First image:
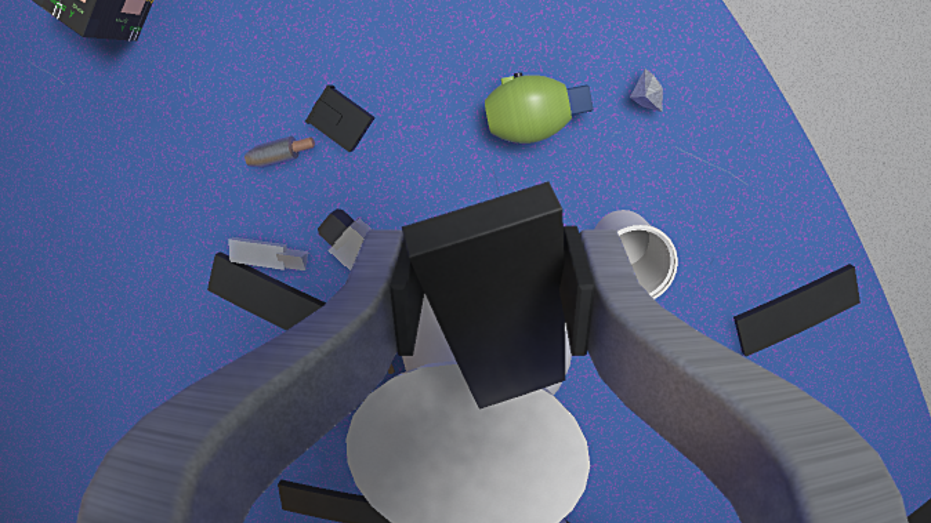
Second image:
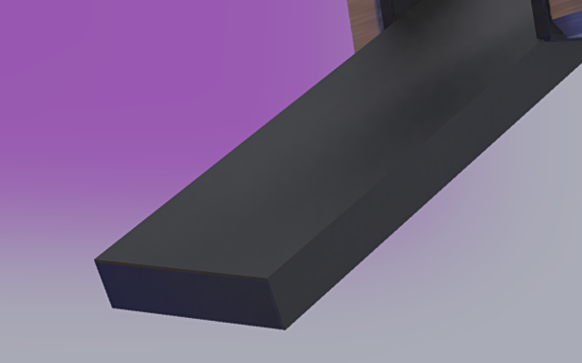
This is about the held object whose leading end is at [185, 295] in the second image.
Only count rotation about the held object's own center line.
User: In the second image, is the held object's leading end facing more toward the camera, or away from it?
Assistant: toward

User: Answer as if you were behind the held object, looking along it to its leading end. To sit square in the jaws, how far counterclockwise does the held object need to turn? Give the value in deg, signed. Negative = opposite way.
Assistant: -17
